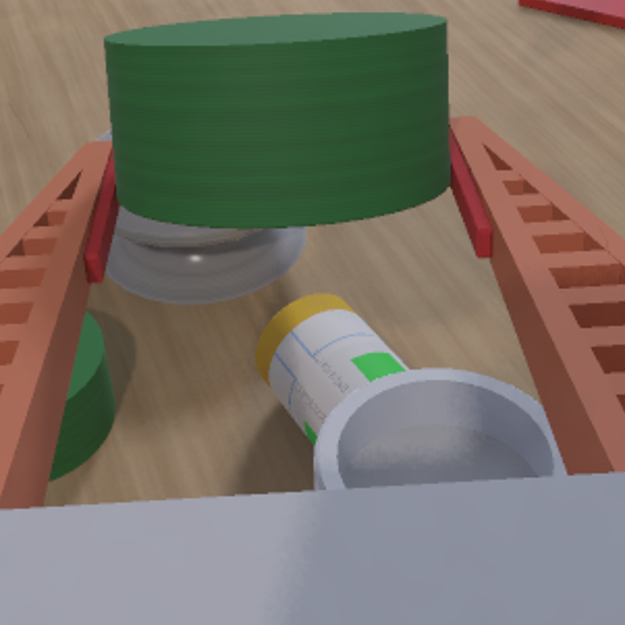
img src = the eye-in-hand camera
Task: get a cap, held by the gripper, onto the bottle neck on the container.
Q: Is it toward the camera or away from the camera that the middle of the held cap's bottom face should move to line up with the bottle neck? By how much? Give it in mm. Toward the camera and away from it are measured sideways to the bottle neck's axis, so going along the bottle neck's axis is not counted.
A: toward, 7.5 mm

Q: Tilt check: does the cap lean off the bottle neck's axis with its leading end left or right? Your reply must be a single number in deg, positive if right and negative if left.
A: 1

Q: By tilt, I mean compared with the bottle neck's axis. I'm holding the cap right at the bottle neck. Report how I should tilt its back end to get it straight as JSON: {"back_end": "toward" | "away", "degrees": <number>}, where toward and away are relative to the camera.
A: {"back_end": "toward", "degrees": 21}

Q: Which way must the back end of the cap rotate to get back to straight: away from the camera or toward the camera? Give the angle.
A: Toward the camera, 21°

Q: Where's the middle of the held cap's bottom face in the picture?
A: (283, 186)

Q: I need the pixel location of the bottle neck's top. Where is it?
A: (443, 454)

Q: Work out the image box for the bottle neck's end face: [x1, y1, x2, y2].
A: [318, 368, 572, 559]

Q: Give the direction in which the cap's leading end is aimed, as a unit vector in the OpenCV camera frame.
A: [0.06, 0.98, 0.20]

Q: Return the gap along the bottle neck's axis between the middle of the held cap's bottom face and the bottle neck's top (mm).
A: 48.3 mm

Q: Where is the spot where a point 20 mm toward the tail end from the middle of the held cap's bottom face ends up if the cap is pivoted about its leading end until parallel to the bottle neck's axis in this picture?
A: (275, 65)

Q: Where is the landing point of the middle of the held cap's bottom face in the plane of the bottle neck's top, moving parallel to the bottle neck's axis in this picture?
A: (298, 420)
